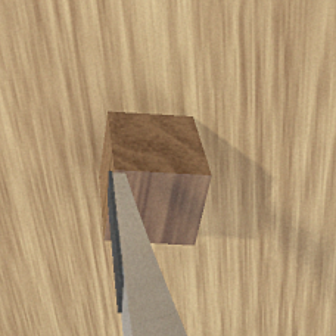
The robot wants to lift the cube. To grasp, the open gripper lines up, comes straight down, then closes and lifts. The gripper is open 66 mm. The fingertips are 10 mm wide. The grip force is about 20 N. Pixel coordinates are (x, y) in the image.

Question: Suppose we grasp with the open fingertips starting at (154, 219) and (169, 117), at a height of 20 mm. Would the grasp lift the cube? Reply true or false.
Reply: true
